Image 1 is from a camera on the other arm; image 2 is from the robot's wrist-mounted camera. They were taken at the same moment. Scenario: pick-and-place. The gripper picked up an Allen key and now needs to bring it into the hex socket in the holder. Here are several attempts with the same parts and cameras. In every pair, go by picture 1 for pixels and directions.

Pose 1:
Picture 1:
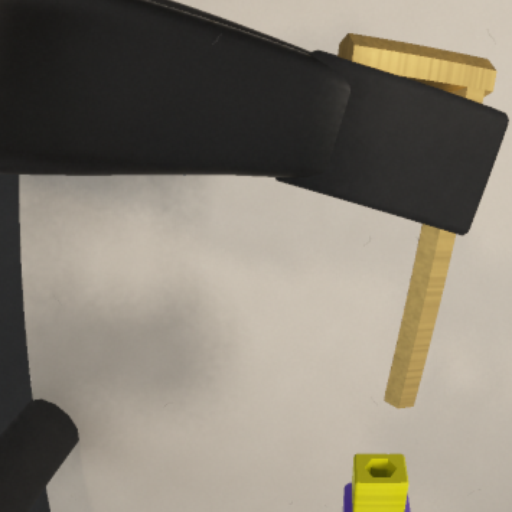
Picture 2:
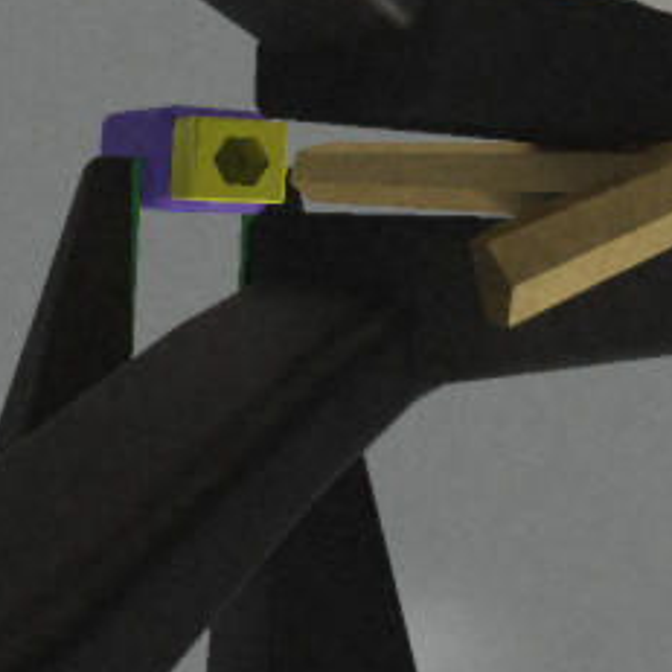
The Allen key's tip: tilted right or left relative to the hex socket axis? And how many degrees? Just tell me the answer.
6.7° left

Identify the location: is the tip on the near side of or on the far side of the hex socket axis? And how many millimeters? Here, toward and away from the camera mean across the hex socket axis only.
0.8 mm to the near side

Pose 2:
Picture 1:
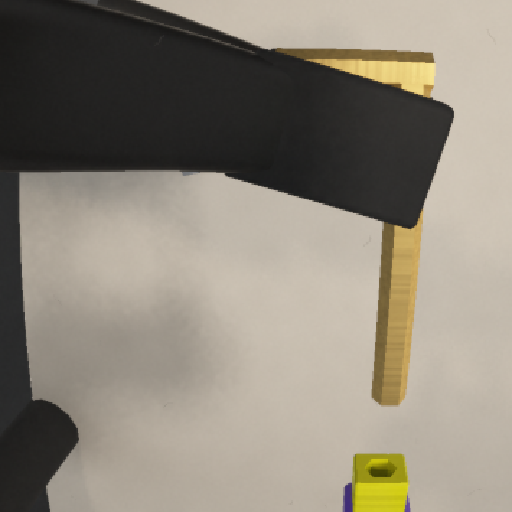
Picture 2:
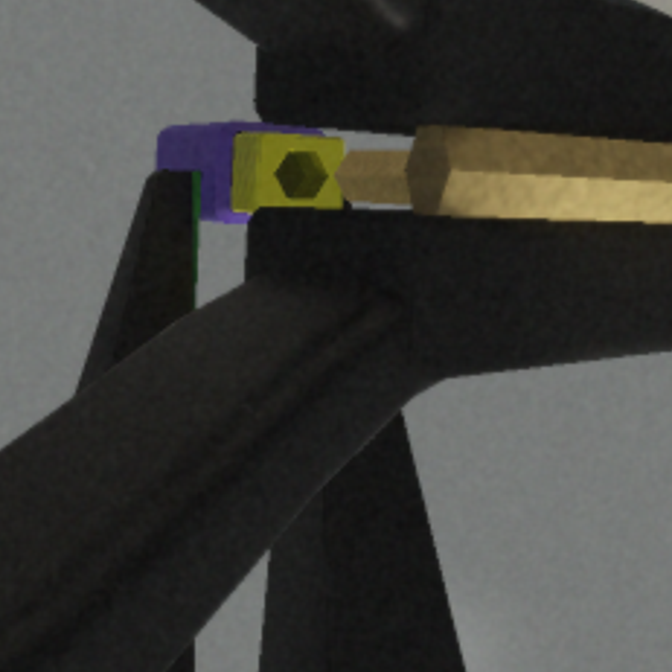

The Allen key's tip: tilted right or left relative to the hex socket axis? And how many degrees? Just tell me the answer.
0.0°

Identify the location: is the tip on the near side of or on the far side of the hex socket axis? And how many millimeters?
0.0 mm

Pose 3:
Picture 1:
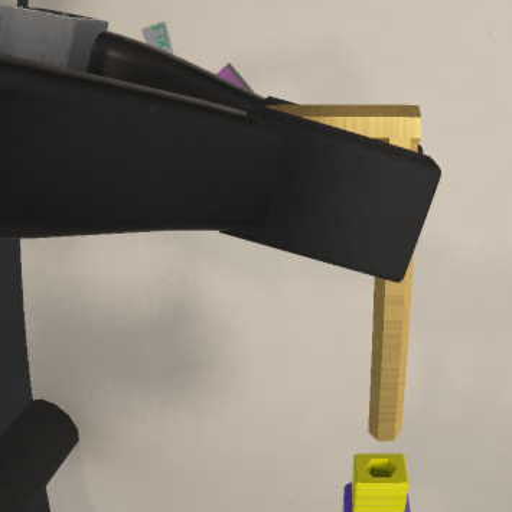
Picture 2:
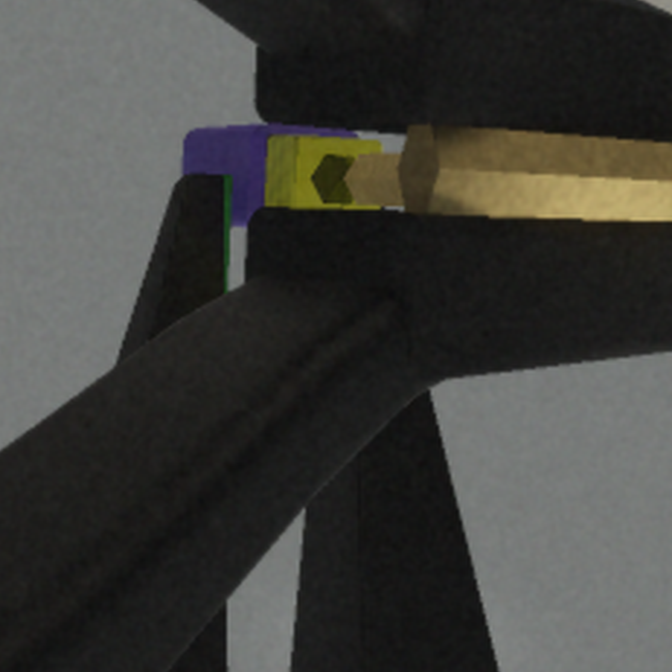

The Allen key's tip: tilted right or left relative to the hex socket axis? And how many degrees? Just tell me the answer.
1.6° right

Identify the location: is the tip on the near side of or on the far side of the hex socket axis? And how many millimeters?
0.1 mm to the far side
